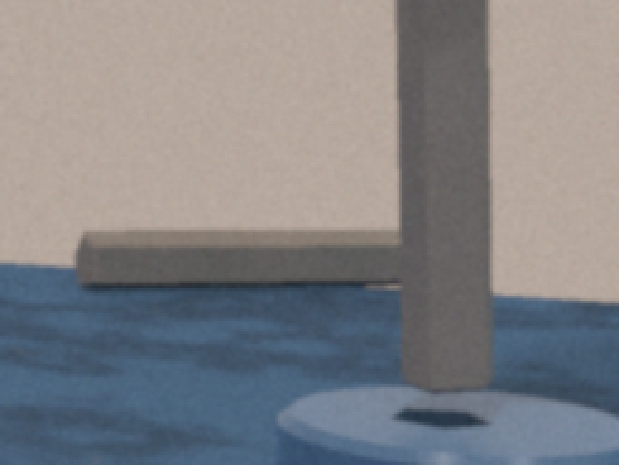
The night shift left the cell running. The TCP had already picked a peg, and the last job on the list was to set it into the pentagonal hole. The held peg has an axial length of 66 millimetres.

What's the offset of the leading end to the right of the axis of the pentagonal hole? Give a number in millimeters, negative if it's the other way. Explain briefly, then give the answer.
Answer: Leading end at (450, 386), pentagonal hole at (440, 418)
Gap along the axis ≈ 3.0 mm
Pushed straight in, it lands at (448, 414)
Its miss has a component of 8.0 px right
Scale that way ≈ 9.65 px/mm
Offset = 8.0 / 9.65 = 0.8 mm
=> 0.8
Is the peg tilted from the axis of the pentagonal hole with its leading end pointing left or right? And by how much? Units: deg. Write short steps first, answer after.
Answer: Leading end at (450, 386)
30 mm back along its center line: (446, 96)
If it were straight, that would be at (473, 96)
The difference has a component of 26.4 px left
At about 9.84 px/mm, that's 26.4 / 9.84 = 2.7 mm
Its top leans asin(2.7 / 30) = 5° that way, so its leading end points right
=> right, 5°
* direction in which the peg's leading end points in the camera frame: [0.03, 0.97, 0.22]
